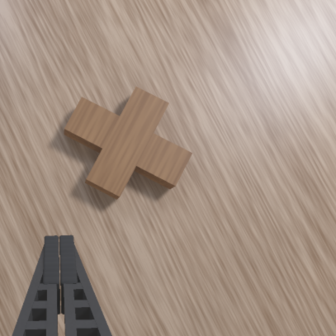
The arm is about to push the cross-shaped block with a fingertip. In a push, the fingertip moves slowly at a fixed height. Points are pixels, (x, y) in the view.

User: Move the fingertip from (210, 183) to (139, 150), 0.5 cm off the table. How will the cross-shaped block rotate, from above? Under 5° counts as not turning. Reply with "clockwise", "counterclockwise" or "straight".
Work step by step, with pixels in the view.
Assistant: In the view, it goes mostly left.
The center of mass is at (126, 143).
The push's line passes through the center of mass.
Pushing left, through the center of mass, slides it with almost no turn.
Answer: straight
